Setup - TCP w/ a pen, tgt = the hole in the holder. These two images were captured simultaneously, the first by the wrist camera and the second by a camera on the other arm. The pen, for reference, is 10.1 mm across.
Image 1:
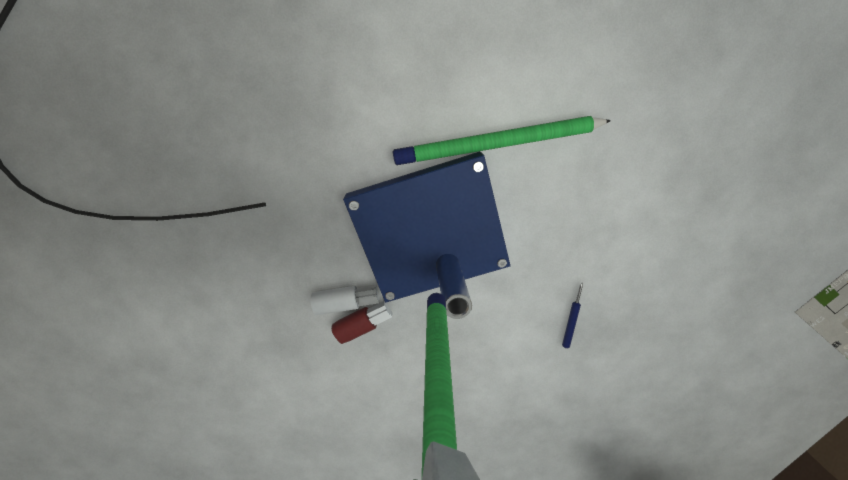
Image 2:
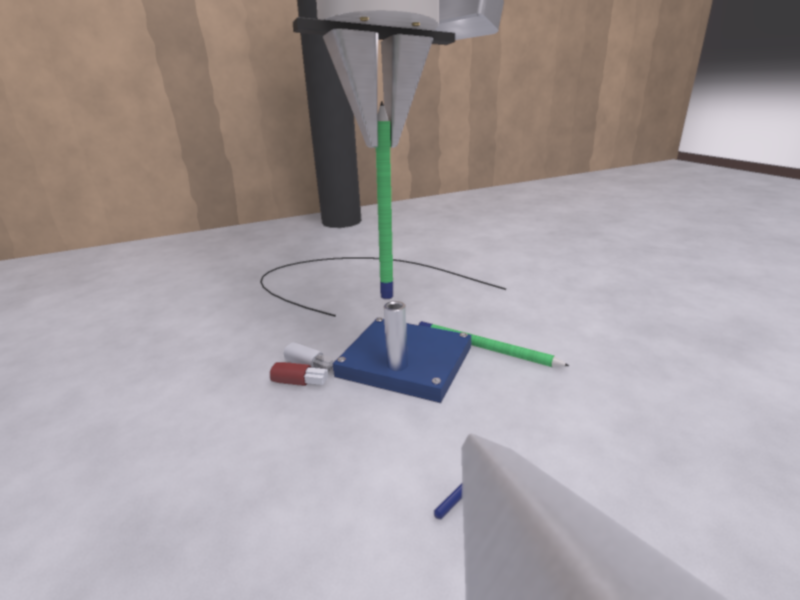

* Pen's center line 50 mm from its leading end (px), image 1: (437, 351)
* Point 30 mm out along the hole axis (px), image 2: (392, 267)
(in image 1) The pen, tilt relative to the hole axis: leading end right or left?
Right
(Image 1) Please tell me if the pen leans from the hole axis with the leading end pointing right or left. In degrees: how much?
Right, 2.7°
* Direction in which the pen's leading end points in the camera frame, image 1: [0.02, -0.28, 0.96]
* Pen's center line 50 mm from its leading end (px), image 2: (385, 232)
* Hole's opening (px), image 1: (457, 307)
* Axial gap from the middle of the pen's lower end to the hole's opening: 0.7 mm
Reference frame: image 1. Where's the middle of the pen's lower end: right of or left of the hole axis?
Left
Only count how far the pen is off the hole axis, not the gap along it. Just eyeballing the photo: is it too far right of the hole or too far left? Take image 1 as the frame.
It's too far left.
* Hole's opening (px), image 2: (394, 305)
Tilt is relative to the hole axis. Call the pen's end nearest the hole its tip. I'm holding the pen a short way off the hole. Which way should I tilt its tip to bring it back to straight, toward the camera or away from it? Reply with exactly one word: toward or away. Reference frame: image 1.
toward
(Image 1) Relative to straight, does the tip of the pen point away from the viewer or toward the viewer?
away
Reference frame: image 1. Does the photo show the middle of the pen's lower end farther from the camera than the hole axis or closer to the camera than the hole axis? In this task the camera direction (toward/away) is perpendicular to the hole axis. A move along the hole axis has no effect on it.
Closer
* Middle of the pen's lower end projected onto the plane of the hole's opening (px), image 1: (436, 299)
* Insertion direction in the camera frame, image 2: [0.04, 0.89, 0.45]
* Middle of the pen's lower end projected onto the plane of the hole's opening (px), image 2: (387, 298)
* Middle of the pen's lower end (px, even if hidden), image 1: (436, 300)
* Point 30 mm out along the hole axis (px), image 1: (466, 341)
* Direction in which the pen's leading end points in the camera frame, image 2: [0.02, 0.95, 0.32]
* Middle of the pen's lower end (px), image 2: (387, 297)
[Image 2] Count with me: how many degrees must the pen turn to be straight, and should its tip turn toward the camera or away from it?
7.9 degrees, away from the camera.
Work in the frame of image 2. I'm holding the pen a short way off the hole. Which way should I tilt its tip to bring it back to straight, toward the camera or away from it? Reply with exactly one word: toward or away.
away
